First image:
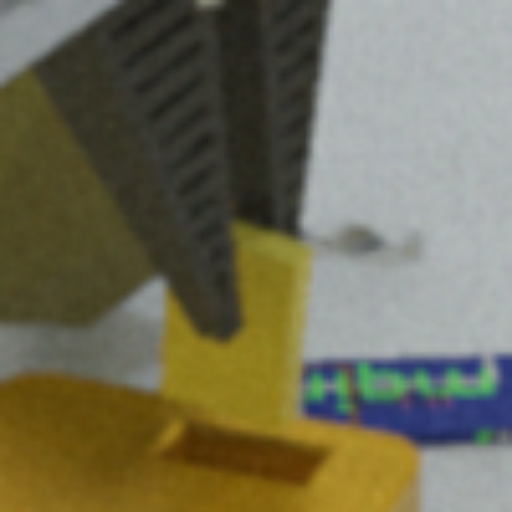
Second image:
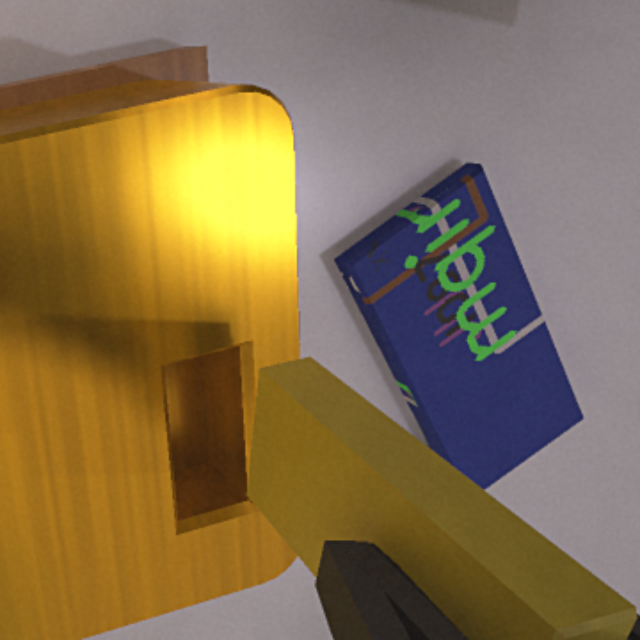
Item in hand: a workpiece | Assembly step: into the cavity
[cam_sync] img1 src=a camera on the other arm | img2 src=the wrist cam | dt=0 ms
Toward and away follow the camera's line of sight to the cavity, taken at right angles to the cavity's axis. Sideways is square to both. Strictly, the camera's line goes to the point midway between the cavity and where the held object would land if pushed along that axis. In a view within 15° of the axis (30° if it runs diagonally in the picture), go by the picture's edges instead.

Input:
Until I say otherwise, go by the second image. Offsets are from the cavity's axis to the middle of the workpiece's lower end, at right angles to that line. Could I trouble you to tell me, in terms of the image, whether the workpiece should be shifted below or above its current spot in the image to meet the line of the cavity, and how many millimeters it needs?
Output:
Below, 6 mm
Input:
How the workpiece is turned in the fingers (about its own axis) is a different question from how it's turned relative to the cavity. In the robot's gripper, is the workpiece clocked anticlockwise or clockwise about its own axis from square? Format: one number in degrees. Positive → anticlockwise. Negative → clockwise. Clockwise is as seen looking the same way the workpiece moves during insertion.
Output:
9
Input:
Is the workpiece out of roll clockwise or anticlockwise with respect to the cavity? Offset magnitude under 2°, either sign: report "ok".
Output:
ok
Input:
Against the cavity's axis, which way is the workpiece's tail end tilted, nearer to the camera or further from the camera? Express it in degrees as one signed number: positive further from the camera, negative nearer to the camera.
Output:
6
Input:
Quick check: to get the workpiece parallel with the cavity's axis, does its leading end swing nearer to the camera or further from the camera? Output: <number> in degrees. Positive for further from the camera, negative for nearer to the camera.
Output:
6
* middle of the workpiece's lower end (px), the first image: [228, 404]
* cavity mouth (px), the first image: [241, 452]
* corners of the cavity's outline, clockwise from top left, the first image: [183, 421], [328, 449], [302, 483], [153, 454]
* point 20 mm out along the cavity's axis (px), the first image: [233, 318]
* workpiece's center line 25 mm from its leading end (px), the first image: [241, 241]
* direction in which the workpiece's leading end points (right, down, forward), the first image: [-0.17, 0.78, 0.61]
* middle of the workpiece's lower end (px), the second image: [274, 426]
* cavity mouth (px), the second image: [213, 441]
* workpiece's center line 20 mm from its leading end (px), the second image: [468, 616]
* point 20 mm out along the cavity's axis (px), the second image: [373, 592]
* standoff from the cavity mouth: 4 mm
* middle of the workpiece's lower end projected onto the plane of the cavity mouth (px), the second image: [246, 404]
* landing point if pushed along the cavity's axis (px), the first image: [229, 431]
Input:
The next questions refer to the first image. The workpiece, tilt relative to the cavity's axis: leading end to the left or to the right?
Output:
left
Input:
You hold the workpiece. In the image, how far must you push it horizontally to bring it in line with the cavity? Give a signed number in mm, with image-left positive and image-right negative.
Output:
-1 mm
